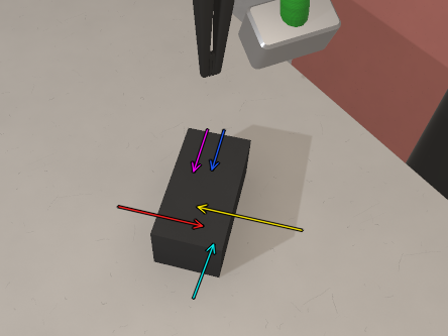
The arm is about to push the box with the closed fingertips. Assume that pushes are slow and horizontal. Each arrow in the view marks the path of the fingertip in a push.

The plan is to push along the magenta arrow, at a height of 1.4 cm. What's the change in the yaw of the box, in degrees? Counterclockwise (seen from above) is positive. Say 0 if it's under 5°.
11
